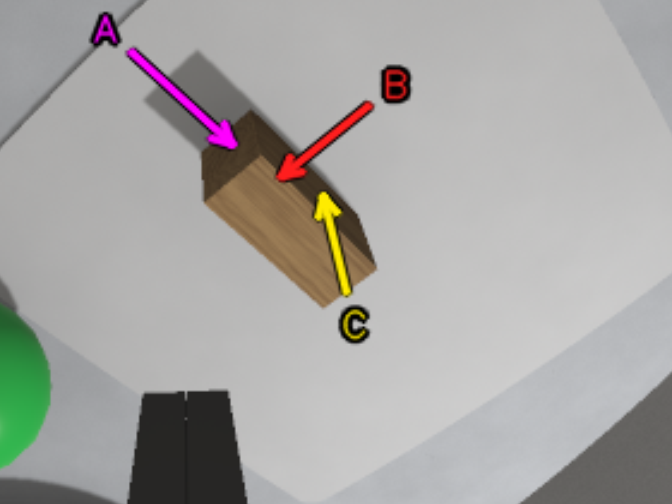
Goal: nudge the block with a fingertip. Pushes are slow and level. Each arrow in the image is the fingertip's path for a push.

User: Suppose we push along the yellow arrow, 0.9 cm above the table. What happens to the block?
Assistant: It slides, and turns counterclockwise by about 15° (seen from above).
